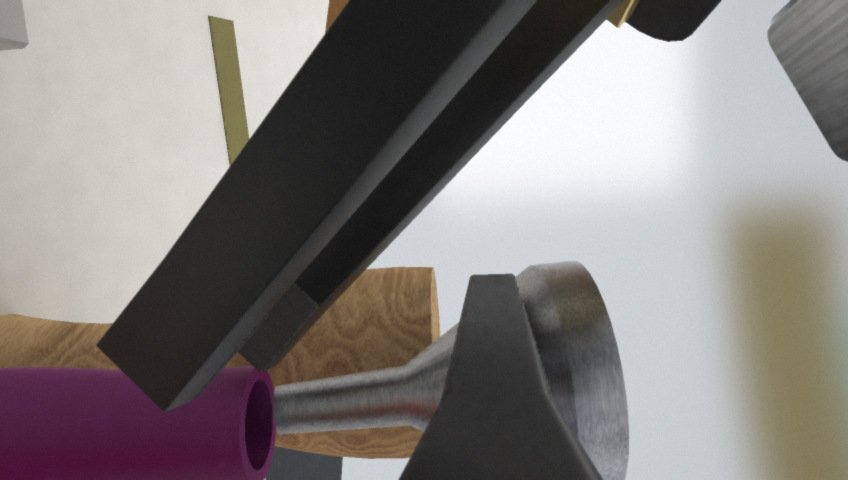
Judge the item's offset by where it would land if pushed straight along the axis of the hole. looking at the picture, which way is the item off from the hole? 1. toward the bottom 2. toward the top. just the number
2
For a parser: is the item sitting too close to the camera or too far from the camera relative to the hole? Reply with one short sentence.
It is too far from the camera.
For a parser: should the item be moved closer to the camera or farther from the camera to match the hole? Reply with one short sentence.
It should be moved closer to the camera.
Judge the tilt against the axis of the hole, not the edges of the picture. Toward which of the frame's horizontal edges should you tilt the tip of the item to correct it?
Toward the top edge
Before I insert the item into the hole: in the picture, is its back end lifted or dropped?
Lifted
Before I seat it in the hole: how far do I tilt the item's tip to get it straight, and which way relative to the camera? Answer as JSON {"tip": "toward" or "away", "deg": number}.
{"tip": "away", "deg": 5}
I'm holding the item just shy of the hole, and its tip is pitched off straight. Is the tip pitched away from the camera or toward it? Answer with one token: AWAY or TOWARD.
TOWARD
